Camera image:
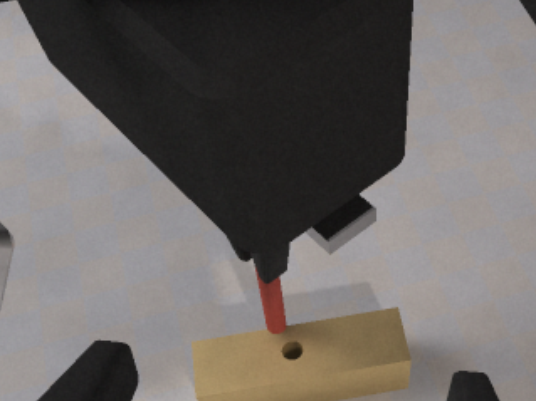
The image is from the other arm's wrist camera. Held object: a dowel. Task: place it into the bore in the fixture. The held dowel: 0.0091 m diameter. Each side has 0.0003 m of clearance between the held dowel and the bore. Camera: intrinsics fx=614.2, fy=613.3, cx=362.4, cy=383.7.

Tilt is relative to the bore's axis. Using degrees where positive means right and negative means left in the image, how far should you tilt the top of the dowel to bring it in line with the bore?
-3°
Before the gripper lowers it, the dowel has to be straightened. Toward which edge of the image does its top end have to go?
Left
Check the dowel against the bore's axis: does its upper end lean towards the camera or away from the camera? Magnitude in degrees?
away, 1°
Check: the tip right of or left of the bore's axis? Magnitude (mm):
left, 4.0 mm
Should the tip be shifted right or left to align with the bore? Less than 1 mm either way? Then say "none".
right
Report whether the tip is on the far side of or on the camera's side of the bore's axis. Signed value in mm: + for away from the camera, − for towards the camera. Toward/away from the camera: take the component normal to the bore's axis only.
13.3
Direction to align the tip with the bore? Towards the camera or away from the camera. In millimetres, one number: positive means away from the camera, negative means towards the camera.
-13.3
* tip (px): (276, 325)
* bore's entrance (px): (292, 350)
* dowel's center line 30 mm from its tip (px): (270, 286)
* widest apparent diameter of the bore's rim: 22 px
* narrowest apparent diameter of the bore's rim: 19 px
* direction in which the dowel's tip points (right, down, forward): [-0.04, 0.45, 0.89]
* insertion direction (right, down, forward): [0.02, 0.43, 0.90]
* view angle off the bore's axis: 29°
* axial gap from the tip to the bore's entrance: 2.6 mm
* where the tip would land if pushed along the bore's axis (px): (277, 328)
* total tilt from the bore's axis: 3°
